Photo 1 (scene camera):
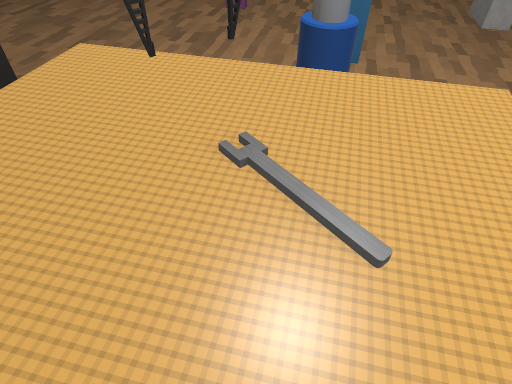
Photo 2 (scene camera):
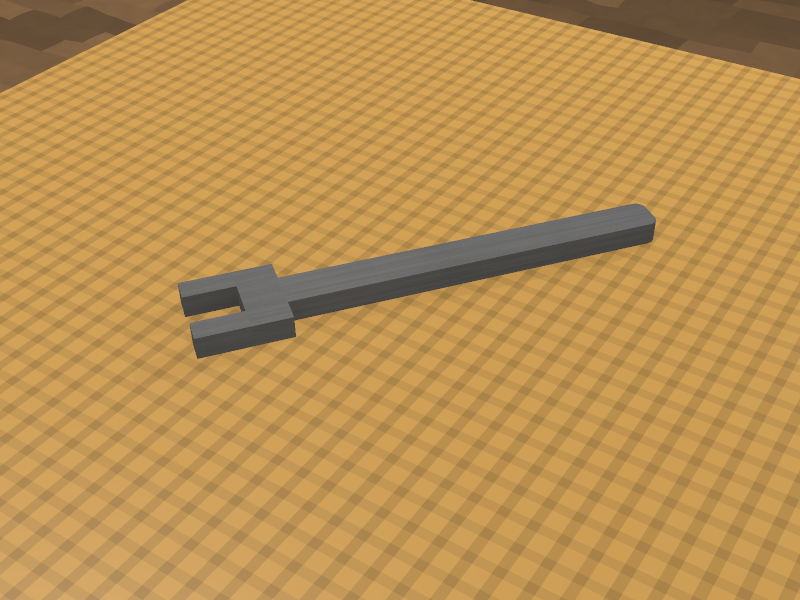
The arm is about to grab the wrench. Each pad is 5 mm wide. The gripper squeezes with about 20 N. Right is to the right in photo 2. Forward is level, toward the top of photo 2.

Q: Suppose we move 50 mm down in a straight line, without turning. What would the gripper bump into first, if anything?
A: The table
